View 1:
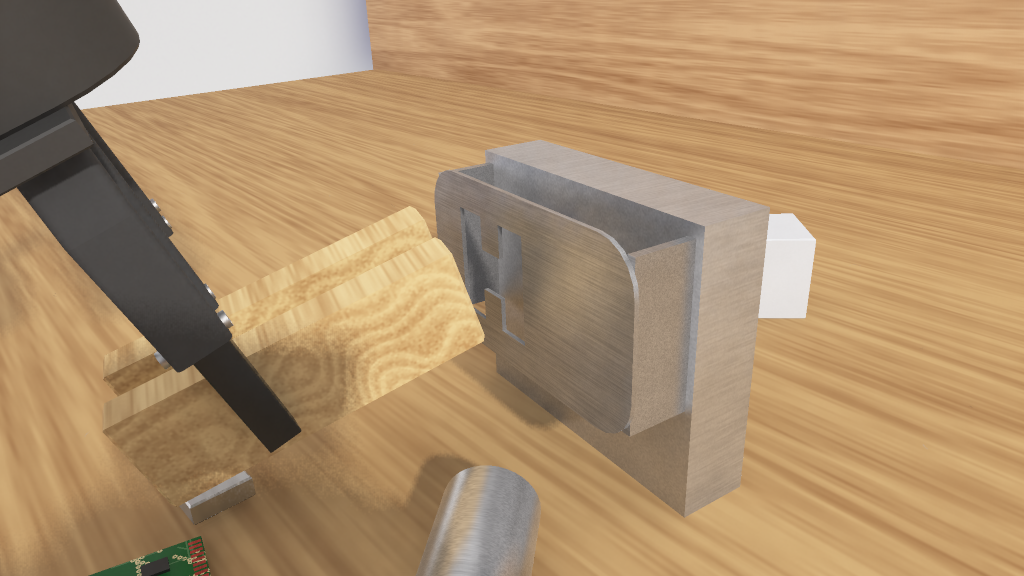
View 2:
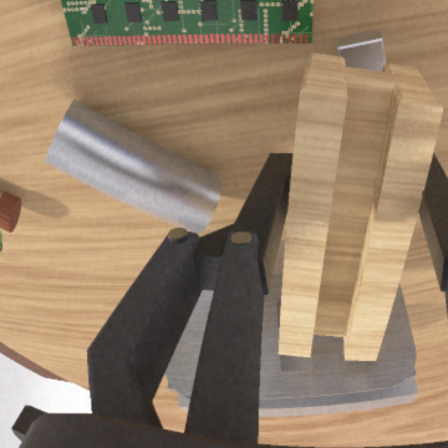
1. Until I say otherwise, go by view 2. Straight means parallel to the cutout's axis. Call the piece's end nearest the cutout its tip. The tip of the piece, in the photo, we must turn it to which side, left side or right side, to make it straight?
right
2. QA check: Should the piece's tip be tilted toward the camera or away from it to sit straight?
The tip should be tilted 18° away from the camera.
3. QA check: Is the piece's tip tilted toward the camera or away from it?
The tip is tilted 18° toward the camera.
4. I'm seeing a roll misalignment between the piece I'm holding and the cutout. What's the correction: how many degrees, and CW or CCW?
7° CCW
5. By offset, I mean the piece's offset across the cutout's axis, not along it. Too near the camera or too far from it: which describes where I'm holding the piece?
Too near the camera.
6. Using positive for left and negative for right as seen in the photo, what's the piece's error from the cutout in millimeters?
-2 mm
